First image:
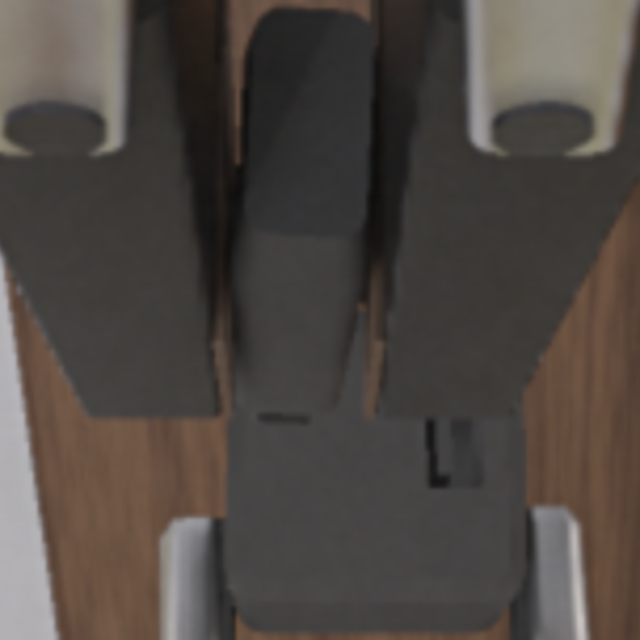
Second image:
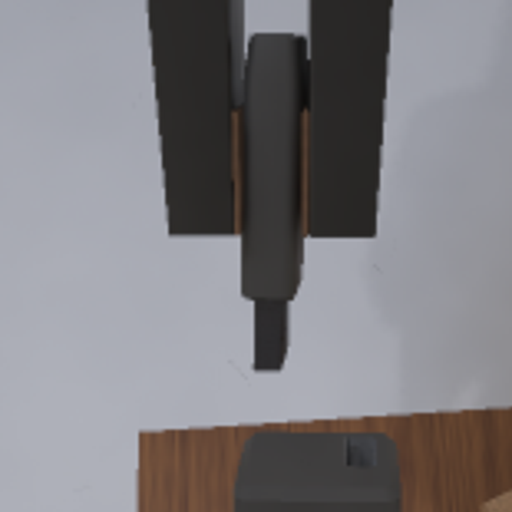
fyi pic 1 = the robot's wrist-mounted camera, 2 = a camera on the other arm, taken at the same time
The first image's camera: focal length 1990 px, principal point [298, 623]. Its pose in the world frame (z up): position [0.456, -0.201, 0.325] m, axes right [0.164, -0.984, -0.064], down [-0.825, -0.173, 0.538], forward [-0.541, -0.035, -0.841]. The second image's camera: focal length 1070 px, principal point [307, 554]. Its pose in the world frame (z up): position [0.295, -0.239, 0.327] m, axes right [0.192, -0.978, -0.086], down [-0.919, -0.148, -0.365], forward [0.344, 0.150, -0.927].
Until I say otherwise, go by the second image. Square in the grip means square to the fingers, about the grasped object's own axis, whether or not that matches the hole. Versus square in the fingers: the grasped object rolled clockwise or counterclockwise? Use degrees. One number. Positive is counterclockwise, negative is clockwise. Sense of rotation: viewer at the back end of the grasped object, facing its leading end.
-3
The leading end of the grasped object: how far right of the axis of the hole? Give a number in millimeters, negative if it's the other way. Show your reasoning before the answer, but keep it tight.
Leading end at [271, 361], hole at [360, 451]
Gap along the axis ≈ 15.4 mm
Pushed straight in, it lands at [273, 446]
Its miss has a component of 87.1 px left
Scale that way ≈ 5.81 px/mm
Offset = 87.1 / 5.81 = 15.0 mm
Final answer: -15.0
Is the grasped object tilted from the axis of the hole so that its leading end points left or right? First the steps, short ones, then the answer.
Leading end at [271, 361]
30 mm back along its center line: [275, 171]
If it were straight, that would be at [267, 171]
The difference has a component of 8.4 px right
At about 6.52 px/mm, that's 8.4 / 6.52 = 1.3 mm
Its back end leans asin(1.3 / 30) = 2° that way, so its leading end points left
Final answer: Left
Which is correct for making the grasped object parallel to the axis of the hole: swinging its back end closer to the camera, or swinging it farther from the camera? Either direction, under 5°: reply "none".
none
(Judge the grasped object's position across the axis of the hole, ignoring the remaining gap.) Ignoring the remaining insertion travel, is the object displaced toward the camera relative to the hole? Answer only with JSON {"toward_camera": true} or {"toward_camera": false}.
{"toward_camera": false}
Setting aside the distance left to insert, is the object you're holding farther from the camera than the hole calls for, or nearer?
Farther
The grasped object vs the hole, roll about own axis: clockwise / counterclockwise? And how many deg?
3° clockwise
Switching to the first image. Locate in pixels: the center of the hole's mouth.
[454, 420]
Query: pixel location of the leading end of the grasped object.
[285, 353]
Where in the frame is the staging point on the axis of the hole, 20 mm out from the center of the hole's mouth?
[472, 361]
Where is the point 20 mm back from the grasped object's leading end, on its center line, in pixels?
[293, 277]
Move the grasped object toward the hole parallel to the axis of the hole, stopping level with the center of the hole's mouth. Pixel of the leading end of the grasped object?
[287, 399]
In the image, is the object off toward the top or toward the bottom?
Top
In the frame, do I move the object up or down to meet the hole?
down
